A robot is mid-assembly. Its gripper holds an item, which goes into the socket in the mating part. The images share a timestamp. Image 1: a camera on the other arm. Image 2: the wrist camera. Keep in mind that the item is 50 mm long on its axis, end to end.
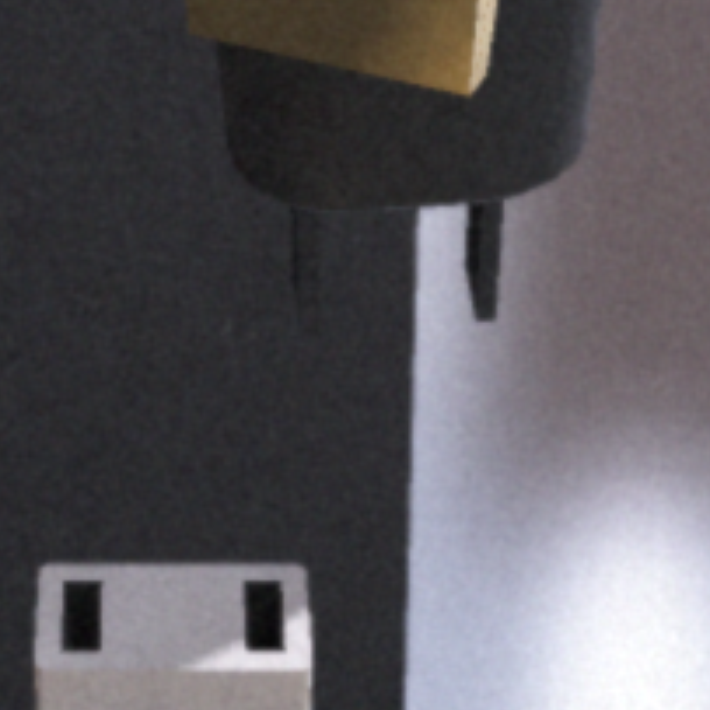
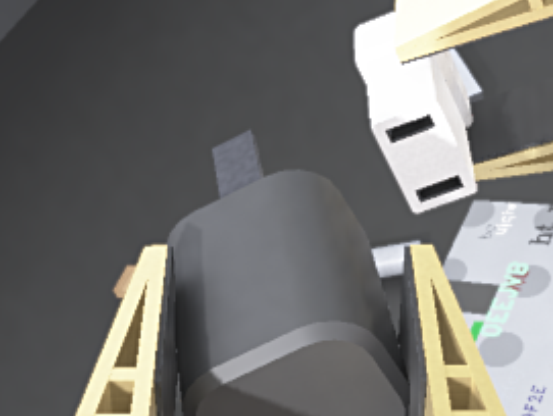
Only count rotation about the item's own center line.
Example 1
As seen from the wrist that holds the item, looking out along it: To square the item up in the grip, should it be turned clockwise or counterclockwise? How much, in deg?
clockwise, 27°
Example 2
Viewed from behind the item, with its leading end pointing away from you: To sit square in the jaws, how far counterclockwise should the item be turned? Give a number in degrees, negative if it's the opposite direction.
-27
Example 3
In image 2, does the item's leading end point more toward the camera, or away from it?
away
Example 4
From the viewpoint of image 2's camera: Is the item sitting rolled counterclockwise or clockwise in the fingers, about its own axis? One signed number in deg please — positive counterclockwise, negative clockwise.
27
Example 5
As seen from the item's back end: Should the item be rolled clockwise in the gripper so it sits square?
yes
